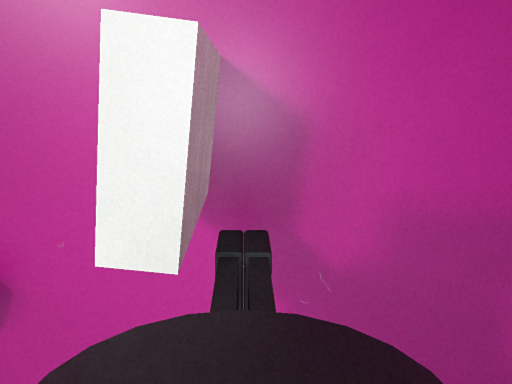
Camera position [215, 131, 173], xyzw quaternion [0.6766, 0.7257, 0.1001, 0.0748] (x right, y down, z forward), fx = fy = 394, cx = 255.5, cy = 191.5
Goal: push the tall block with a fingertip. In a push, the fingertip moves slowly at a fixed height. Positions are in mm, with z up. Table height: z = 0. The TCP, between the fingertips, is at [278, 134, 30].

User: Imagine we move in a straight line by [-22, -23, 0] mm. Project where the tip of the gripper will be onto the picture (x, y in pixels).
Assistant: [185, 201]

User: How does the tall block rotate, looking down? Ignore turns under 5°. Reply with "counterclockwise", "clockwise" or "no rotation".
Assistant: clockwise

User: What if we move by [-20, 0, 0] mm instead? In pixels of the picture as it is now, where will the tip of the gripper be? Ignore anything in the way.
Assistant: [247, 210]

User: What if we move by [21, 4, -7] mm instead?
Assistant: [250, 300]

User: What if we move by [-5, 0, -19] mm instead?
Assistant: [244, 231]
